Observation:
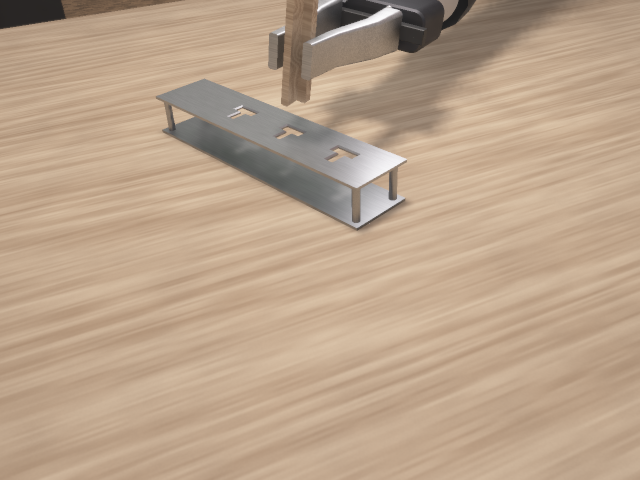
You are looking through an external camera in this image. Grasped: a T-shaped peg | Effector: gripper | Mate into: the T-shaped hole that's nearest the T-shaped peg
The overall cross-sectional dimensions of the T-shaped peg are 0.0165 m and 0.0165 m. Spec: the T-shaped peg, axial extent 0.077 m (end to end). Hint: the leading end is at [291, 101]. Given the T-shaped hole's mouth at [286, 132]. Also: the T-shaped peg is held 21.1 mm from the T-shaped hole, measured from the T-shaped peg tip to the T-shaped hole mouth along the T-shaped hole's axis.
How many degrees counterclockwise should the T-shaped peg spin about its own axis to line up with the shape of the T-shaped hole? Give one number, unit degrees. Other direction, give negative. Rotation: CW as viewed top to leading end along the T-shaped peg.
-14
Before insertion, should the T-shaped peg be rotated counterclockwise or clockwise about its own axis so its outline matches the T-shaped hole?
Clockwise
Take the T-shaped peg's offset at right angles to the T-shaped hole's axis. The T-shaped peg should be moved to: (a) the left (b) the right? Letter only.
a
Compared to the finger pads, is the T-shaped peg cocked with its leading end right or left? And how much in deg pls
Left, 3 deg
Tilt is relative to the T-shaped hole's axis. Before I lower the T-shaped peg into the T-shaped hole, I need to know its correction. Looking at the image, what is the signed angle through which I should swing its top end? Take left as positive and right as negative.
7°
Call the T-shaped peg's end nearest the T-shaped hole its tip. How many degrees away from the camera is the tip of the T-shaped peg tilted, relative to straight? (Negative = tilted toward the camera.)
5°
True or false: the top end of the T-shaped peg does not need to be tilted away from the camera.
False
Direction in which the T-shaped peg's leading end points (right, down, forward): [-0.09, 0.77, 0.63]
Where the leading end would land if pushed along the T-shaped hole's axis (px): [293, 132]
